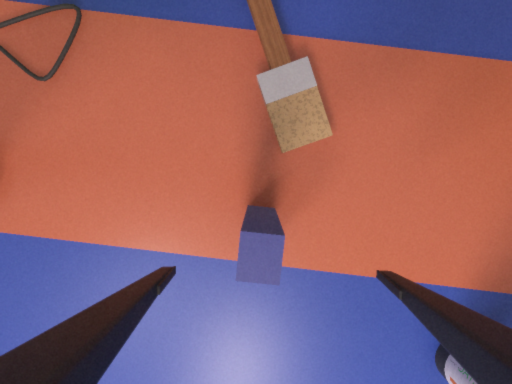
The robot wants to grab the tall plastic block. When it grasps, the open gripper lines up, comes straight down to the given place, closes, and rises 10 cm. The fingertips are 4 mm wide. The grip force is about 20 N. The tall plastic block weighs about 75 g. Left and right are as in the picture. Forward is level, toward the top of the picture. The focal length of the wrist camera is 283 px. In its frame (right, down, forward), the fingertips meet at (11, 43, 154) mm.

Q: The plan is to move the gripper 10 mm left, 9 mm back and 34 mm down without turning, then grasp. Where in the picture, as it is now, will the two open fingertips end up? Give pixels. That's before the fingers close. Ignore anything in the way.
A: (176, 263) and (339, 266)

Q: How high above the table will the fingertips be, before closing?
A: 83 mm

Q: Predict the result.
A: It's held firmly, and lifts cleanly.

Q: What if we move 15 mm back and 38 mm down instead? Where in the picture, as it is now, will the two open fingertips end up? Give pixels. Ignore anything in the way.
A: (192, 271) and (352, 274)

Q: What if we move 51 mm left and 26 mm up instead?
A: (49, 289) and (287, 294)
